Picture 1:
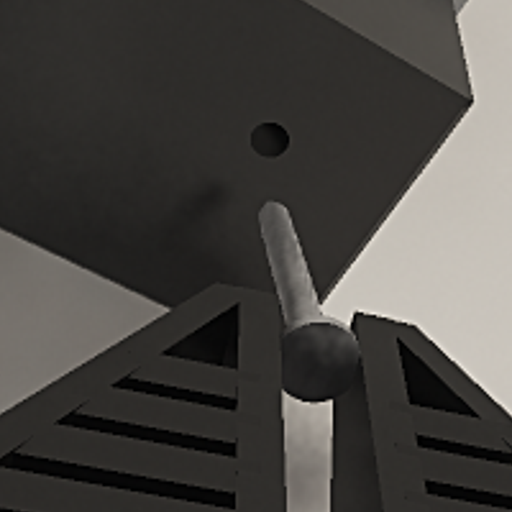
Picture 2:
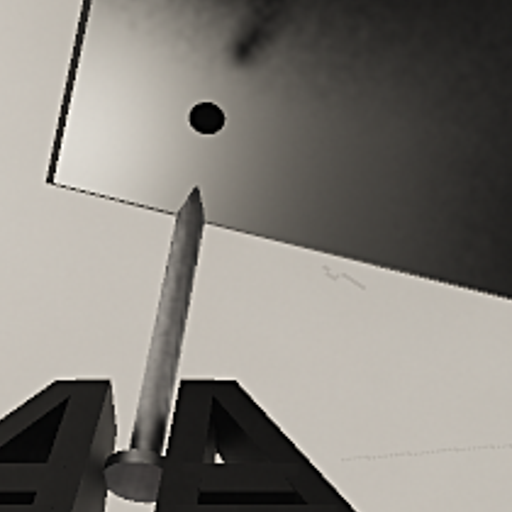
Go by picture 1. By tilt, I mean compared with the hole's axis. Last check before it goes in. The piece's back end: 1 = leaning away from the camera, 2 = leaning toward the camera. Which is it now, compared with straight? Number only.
2

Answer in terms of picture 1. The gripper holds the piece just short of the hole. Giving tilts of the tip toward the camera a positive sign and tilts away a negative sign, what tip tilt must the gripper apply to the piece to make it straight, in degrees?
+13°

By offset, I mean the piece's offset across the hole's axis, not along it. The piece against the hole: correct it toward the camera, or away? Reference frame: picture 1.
away

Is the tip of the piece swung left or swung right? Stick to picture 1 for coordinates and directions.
It's swung left.

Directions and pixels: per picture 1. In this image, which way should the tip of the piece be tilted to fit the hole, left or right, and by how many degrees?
Right, 6 degrees

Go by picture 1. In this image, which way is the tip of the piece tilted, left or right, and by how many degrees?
Left, 6 degrees
